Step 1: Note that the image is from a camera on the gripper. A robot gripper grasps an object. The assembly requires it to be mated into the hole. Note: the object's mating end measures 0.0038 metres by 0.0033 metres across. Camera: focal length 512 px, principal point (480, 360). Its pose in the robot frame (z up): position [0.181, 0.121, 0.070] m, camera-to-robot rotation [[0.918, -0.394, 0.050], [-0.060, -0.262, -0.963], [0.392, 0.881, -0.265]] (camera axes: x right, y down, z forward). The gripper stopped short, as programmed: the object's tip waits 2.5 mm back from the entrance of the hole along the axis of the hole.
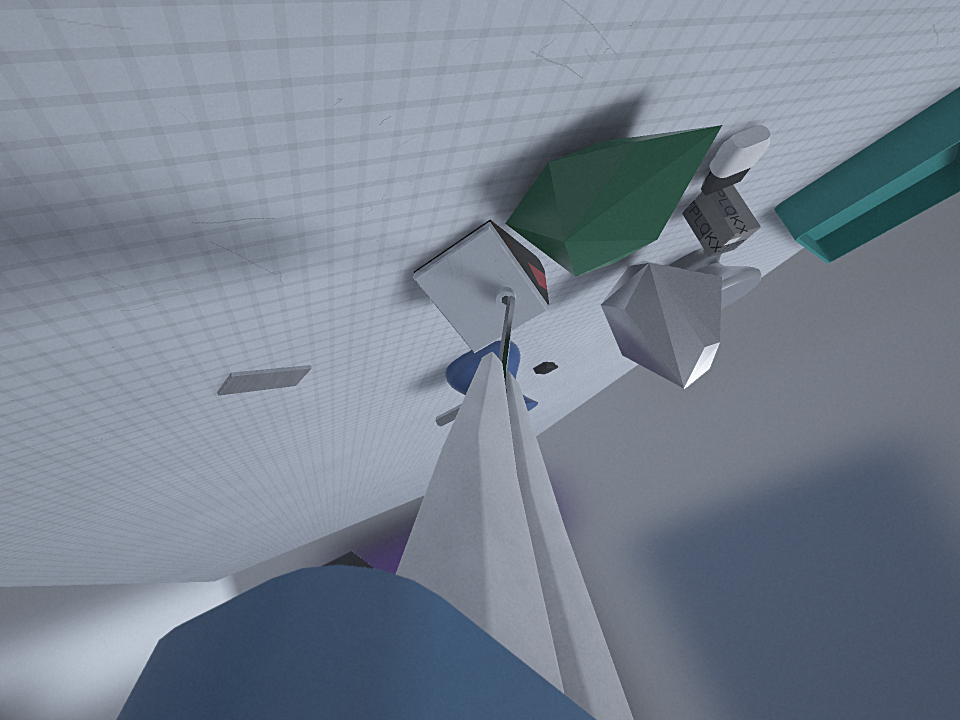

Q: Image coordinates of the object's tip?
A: (511, 299)
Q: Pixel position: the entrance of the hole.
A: (505, 300)
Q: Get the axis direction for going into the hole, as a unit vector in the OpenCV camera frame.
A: [0.06, -0.53, 0.85]
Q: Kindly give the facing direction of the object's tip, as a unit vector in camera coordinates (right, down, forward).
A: [0.11, -0.51, 0.85]
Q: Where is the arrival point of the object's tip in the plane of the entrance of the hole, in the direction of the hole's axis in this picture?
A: (511, 297)
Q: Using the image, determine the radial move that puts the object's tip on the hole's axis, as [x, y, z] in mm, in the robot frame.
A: [-2.8, -1.2, 0.0]
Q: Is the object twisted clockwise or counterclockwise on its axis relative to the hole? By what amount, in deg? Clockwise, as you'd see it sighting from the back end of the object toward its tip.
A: Unclear from this view: somewhere between 22.0° clockwise and 9.0° counterclockwise. I'd look again from closer, or from another side.
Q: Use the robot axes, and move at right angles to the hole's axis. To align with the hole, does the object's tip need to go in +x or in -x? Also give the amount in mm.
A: -x, 3 mm
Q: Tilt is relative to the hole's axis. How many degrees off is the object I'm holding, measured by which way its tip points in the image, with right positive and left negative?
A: 3.0°
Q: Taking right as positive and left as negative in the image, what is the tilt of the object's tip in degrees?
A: 3.0°
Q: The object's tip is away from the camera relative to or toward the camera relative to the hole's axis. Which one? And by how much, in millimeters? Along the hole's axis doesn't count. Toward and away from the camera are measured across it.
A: toward, 2 mm
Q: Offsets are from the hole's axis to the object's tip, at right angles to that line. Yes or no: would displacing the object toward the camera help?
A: No
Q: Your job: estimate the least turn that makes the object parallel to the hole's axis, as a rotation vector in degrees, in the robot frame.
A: [2, 2, -1]
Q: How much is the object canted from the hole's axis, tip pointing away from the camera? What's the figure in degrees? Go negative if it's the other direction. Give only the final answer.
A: +1.0
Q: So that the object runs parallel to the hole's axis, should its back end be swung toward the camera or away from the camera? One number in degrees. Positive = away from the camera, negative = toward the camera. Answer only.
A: +1.0
